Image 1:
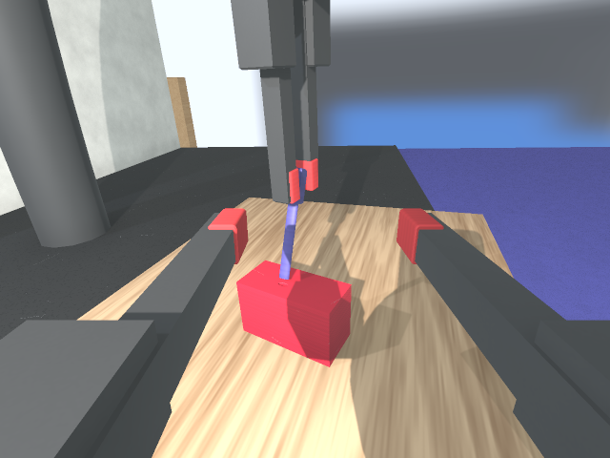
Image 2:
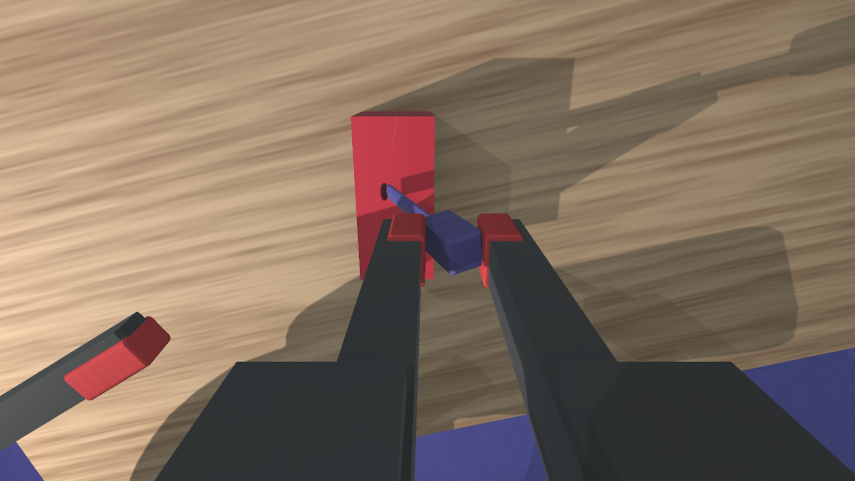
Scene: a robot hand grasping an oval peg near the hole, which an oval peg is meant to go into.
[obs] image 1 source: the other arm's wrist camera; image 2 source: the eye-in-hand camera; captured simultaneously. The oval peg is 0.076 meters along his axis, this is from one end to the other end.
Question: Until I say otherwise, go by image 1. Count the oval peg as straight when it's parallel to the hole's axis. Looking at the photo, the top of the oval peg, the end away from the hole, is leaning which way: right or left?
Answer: right
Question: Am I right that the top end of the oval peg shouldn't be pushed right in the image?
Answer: Yes
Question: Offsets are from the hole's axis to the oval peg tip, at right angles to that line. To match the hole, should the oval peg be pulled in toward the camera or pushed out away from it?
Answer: Pulled in
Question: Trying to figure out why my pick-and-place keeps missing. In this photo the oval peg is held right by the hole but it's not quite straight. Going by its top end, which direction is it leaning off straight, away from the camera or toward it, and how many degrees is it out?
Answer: Away from the camera, 15°
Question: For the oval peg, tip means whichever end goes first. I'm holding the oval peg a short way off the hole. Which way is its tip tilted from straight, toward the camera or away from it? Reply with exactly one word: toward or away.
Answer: toward
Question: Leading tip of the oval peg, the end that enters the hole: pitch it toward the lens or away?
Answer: Away
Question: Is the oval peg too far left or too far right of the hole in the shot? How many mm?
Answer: Right, 0.8 mm
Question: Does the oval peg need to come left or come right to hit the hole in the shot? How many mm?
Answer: Left, 0.8 mm
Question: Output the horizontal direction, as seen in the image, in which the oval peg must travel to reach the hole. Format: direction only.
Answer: left
